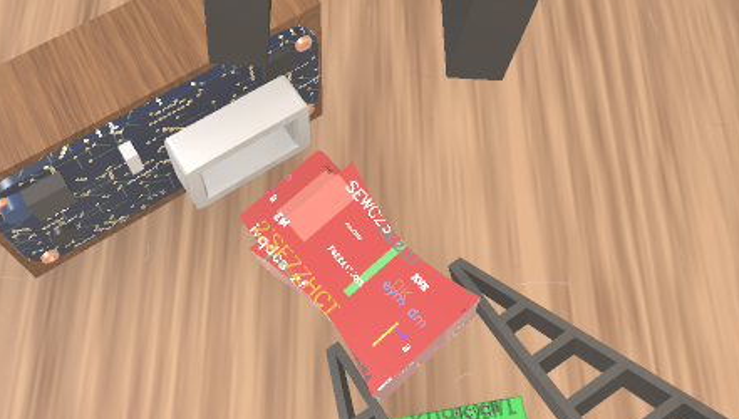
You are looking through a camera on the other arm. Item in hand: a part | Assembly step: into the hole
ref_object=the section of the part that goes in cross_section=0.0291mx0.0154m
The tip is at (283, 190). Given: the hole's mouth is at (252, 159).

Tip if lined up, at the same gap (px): (276, 195)
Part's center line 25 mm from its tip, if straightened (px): (332, 261)
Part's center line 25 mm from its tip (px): (341, 255)
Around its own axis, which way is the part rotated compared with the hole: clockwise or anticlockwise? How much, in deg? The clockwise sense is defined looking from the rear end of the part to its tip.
9 degrees anticlockwise
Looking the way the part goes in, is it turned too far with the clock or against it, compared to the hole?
Against it
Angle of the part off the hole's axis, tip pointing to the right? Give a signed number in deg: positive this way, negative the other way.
-7
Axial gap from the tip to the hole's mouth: 13.6 mm
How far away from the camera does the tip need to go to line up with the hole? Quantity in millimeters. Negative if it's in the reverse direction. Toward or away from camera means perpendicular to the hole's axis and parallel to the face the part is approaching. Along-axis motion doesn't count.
0.4
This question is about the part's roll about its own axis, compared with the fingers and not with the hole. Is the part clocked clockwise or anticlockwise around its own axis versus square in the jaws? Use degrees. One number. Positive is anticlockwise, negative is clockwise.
0
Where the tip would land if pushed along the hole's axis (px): (258, 153)
